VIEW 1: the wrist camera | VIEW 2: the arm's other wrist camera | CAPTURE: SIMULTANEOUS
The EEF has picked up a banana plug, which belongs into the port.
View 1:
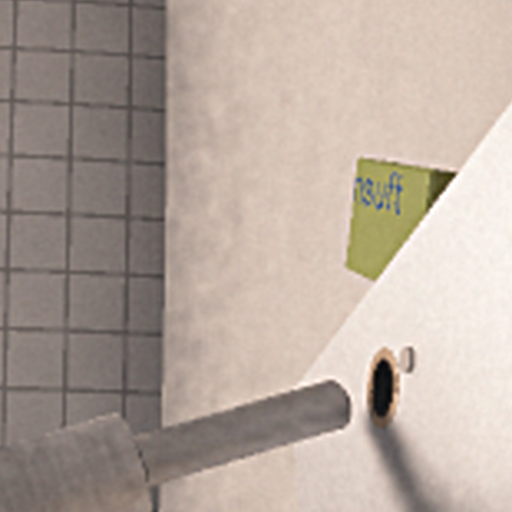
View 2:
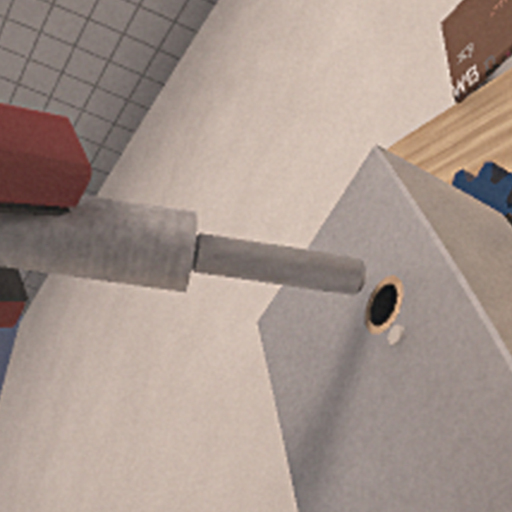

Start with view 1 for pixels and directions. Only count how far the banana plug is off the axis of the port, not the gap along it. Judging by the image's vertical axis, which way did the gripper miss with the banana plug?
Down
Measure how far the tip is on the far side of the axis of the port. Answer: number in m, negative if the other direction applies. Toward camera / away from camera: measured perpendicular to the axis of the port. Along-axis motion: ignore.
0.0033
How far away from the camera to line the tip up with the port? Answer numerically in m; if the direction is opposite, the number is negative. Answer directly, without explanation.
-0.0033
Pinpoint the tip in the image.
(344, 401)
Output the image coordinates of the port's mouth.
(382, 388)
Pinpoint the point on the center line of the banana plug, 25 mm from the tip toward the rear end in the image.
(43, 492)
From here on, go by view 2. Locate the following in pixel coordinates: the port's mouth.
(383, 304)
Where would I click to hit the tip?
(361, 277)
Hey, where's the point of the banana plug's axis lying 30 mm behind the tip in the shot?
(72, 235)
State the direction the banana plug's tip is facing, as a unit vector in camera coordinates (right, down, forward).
[0.99, 0.14, 0.00]
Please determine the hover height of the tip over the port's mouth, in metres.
0.0019 m
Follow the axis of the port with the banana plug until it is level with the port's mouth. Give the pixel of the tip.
(375, 283)
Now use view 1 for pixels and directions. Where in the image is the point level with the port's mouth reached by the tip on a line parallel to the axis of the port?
(365, 403)
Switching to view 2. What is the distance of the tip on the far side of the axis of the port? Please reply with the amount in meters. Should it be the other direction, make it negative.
0.0032
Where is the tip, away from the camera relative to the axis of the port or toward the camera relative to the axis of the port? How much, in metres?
Away, 0.0032 m
